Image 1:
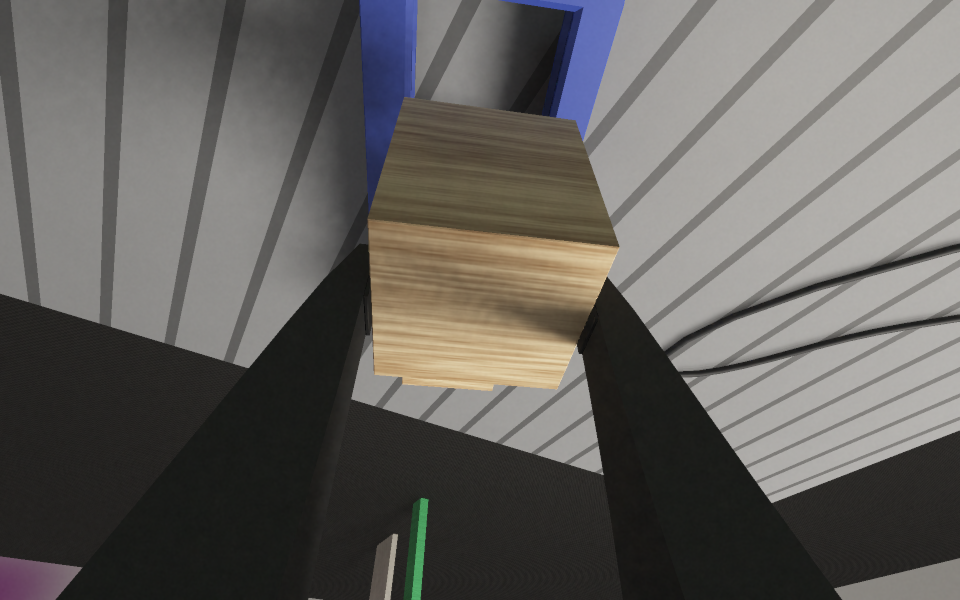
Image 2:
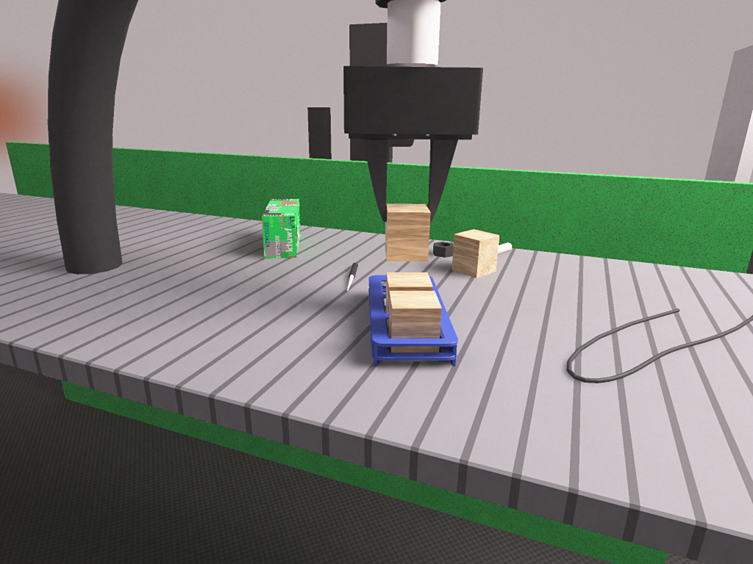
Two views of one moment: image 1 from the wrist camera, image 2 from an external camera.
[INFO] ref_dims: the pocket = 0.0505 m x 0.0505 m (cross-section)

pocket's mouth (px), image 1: [484, 85]
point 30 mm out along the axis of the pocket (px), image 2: [404, 262]
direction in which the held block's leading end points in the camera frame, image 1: [0.00, -0.70, 0.71]
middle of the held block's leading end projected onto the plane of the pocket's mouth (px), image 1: [479, 124]
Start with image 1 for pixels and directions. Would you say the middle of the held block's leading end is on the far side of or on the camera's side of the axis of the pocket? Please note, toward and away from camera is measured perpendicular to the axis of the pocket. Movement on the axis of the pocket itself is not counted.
far side
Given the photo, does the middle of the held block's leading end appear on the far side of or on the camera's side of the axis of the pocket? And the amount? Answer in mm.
13.4 mm to the far side
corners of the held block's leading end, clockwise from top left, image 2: [385, 249], [423, 250], [428, 261], [386, 261]
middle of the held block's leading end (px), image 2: [405, 255]
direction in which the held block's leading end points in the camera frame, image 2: [-0.01, 0.94, 0.34]
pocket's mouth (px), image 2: [403, 285]
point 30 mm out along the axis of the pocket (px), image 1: [484, 123]
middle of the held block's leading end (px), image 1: [479, 184]
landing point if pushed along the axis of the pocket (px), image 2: [404, 289]
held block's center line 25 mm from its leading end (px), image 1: [479, 234]
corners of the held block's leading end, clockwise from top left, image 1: [404, 96], [575, 119], [537, 252], [401, 237]
